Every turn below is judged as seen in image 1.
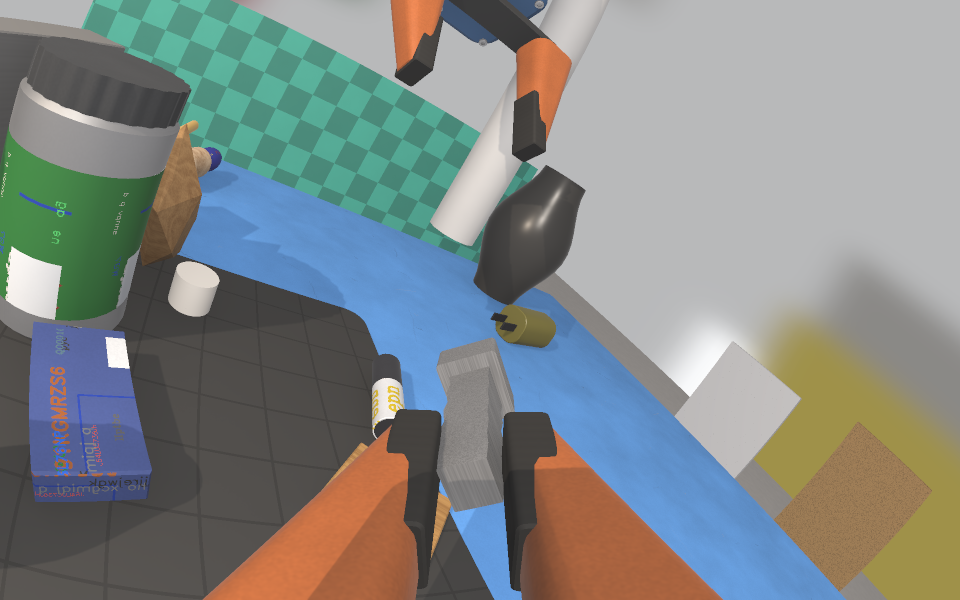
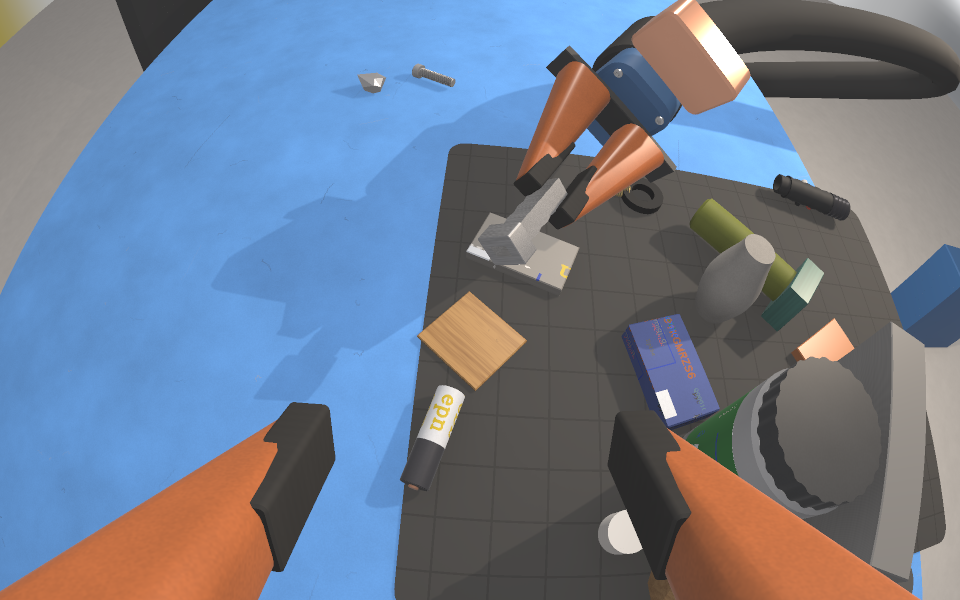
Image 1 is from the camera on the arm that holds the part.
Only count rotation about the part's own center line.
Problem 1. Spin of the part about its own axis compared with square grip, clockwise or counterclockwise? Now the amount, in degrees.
19 deg counterclockwise
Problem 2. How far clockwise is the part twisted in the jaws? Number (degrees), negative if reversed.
-19
